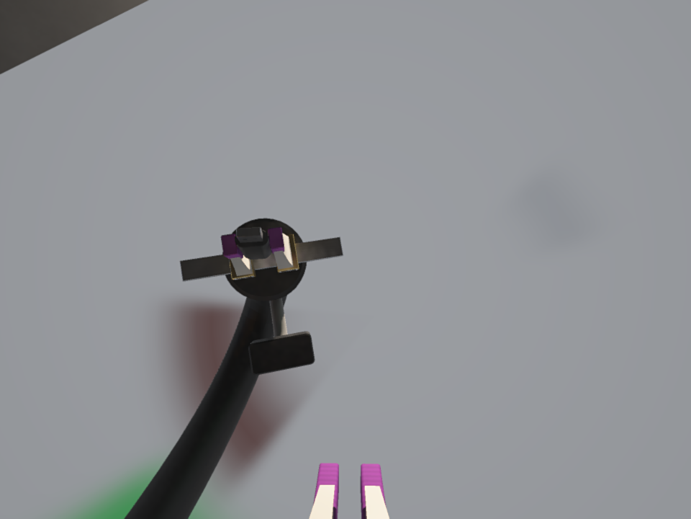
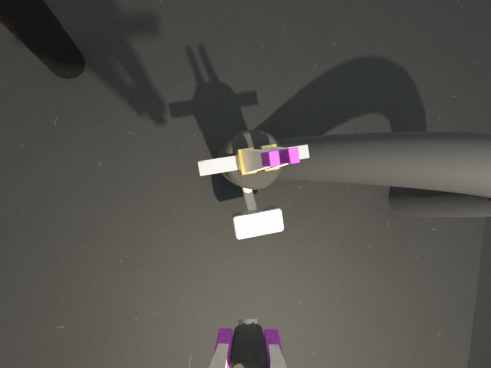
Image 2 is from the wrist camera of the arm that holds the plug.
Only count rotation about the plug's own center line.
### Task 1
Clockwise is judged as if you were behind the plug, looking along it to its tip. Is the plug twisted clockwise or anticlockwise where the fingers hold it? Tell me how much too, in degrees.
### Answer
5 degrees anticlockwise
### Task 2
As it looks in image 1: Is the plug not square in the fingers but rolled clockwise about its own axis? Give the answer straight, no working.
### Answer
yes
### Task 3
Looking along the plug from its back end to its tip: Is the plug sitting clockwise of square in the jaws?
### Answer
no
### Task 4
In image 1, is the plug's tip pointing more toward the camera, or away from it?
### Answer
toward
